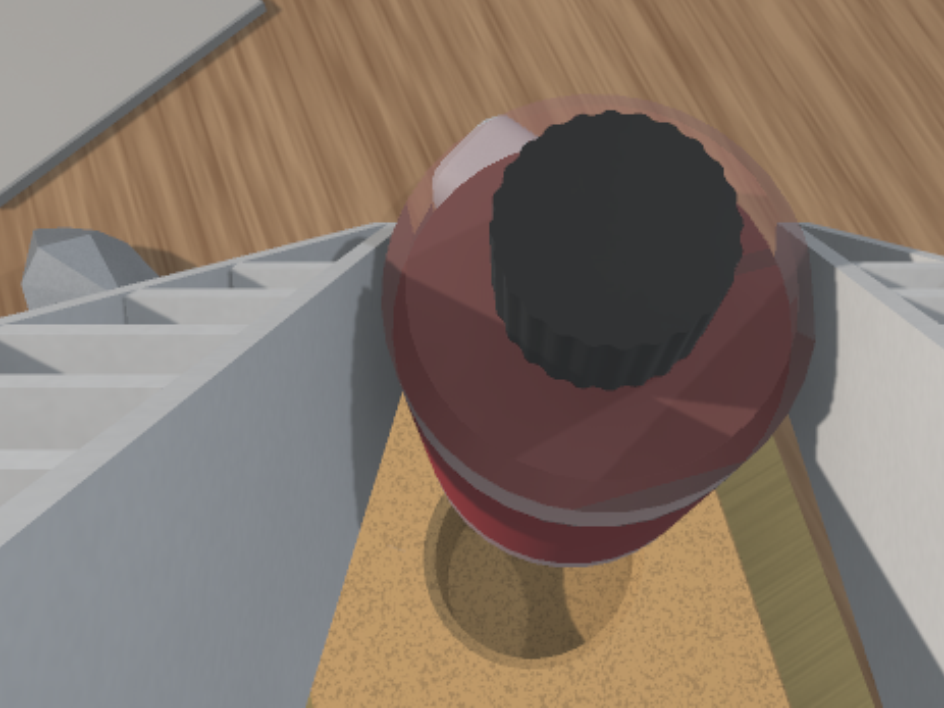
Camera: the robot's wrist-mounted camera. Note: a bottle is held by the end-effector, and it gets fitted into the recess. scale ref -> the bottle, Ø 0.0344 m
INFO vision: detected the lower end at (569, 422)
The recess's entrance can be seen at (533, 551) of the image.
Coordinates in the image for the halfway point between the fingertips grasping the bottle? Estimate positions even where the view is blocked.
(591, 292)
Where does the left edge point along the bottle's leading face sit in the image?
(445, 420)
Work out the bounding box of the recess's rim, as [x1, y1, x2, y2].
[434, 454, 633, 656]
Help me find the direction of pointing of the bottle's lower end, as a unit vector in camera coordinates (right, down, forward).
[-0.06, 0.36, 0.93]
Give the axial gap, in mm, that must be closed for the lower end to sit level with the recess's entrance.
Unclear when looking along the axis: roughly 76 to 99 mm. A side view would help.
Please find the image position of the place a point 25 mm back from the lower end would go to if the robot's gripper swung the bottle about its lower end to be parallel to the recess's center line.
(566, 344)
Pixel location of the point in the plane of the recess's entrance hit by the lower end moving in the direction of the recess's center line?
(575, 563)
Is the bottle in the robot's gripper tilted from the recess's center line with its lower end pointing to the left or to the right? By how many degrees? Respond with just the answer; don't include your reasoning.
left, 4°
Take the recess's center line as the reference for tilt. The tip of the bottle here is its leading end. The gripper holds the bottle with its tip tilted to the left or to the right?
The tip is tilted to the left.
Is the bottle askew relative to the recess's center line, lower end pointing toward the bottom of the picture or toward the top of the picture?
up
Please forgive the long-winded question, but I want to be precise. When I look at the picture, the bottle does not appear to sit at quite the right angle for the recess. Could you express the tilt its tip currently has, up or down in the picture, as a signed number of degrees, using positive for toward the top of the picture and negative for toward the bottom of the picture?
+7°
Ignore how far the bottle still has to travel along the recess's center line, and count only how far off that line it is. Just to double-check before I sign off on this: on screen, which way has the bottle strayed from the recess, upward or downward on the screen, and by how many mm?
Downward, 2.3 mm
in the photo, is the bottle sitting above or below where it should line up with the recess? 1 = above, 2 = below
2
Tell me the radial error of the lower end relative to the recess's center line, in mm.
8.1 mm
